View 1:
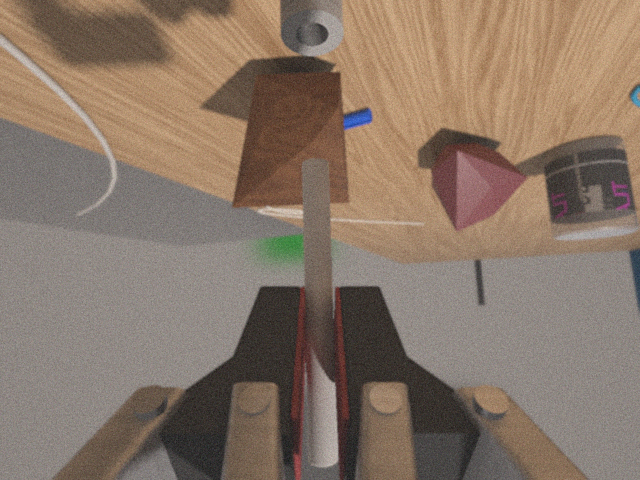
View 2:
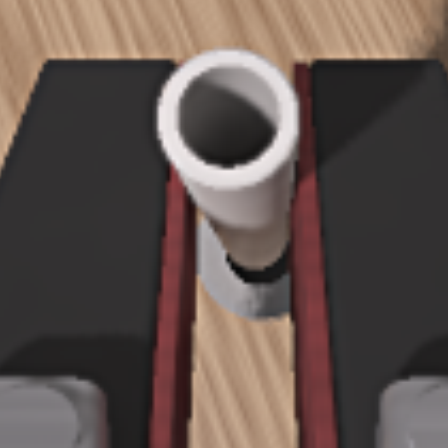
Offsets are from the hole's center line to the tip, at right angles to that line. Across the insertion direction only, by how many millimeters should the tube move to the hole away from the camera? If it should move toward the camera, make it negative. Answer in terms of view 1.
+1 mm

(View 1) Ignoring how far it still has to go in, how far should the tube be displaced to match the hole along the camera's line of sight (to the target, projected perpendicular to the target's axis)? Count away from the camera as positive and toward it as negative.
+1 mm

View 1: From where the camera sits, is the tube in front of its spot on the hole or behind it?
in front
